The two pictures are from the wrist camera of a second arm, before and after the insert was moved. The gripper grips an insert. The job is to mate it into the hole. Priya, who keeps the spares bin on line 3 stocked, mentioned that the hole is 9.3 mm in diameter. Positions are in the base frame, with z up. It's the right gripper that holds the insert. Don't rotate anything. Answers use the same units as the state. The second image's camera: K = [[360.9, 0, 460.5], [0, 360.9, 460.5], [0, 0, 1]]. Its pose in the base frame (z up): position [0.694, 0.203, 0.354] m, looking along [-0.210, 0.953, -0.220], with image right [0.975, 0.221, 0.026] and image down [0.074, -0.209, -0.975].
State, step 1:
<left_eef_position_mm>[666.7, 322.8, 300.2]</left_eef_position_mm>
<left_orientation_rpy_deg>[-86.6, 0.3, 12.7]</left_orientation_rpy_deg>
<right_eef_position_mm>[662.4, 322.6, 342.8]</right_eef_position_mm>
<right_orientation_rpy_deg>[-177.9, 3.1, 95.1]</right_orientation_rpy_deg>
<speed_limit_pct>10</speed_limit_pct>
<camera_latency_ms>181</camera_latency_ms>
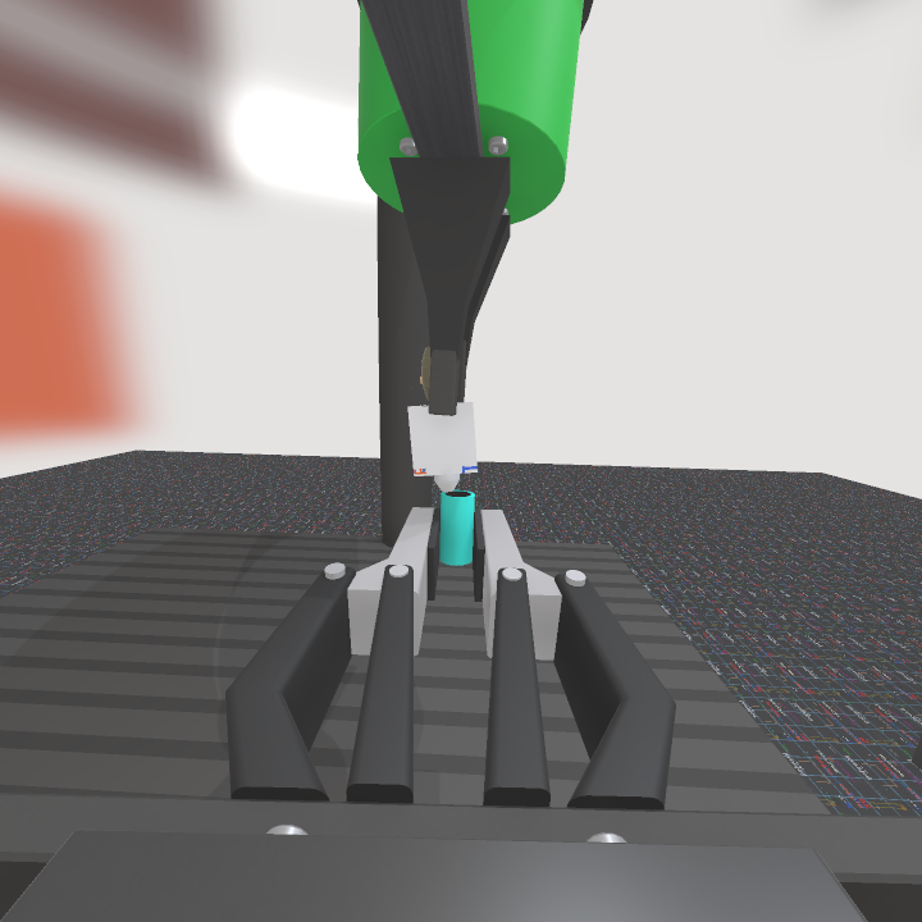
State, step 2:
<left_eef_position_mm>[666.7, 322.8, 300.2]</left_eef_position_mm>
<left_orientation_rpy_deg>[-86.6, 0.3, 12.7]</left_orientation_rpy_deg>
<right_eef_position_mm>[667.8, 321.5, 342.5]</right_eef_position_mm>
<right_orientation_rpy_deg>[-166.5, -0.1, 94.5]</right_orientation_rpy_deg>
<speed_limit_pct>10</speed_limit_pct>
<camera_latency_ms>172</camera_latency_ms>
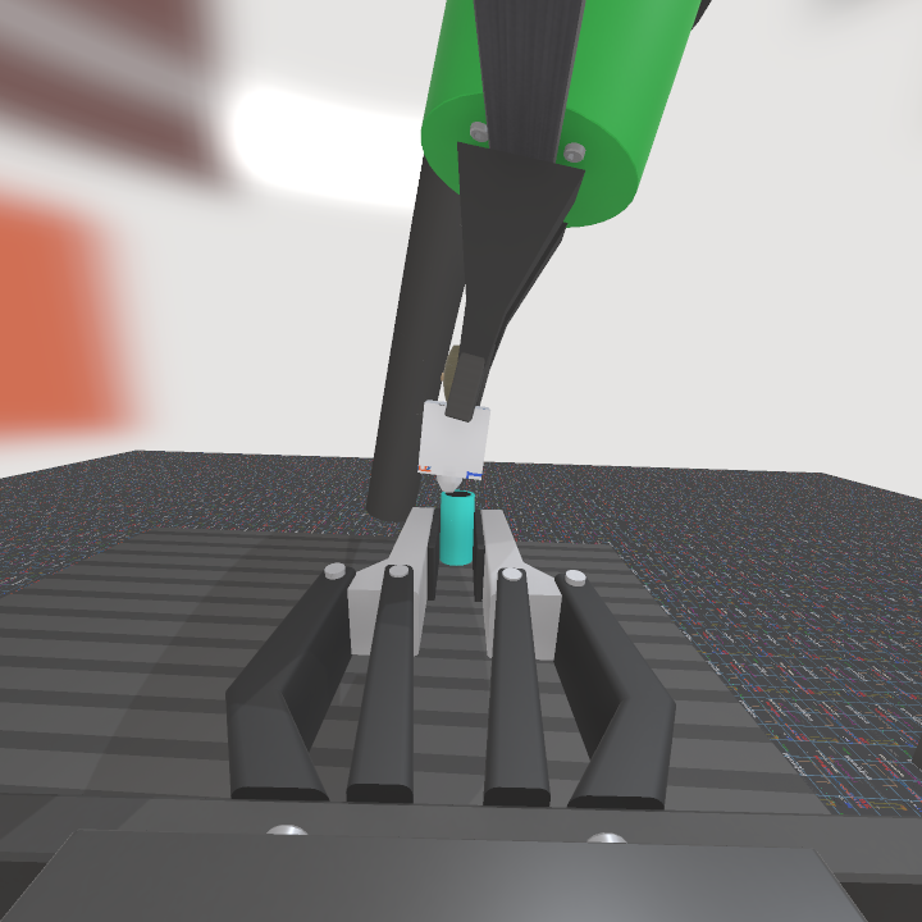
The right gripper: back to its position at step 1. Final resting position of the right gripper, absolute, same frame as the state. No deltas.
[662.4, 322.6, 342.8]
